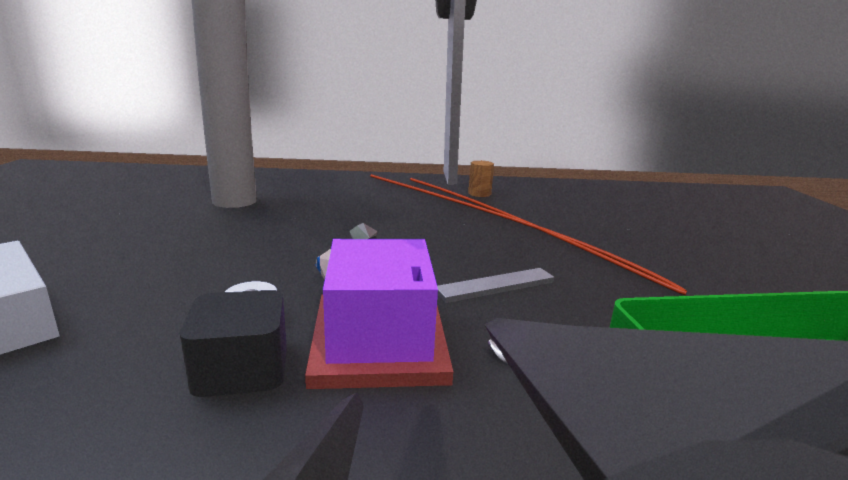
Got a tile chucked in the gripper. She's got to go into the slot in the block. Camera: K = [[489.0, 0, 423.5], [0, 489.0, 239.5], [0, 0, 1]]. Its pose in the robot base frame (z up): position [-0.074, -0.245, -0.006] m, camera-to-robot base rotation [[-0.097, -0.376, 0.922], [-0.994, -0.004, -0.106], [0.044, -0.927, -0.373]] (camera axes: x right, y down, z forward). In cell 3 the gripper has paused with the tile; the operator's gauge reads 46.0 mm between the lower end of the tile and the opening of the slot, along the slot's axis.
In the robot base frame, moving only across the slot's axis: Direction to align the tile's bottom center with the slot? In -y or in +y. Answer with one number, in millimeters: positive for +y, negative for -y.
15

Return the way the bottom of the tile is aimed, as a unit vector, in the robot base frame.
[0.14, -0.05, -0.99]

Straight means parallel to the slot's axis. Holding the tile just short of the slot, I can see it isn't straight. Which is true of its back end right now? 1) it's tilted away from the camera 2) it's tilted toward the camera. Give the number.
2

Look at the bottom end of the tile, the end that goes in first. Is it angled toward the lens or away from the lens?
away

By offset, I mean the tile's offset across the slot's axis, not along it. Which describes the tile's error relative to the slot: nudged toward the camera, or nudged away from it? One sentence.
It's nudged away from the camera.

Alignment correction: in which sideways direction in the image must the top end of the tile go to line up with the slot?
Right

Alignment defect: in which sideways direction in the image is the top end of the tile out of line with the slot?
Left

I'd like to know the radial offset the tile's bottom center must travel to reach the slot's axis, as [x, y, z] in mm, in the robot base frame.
[-10.0, 15.1, 0.0]

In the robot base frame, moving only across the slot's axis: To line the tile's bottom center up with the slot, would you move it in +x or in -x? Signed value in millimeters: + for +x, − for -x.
-10
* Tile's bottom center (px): [450, 178]
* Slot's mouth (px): [416, 273]
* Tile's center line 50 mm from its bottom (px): [454, 70]
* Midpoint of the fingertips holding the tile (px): [454, 19]
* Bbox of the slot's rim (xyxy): [410, 266, 423, 281]
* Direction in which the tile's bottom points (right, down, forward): [-0.01, 0.86, 0.51]
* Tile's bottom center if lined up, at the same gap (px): [420, 183]
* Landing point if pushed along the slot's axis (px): [444, 265]
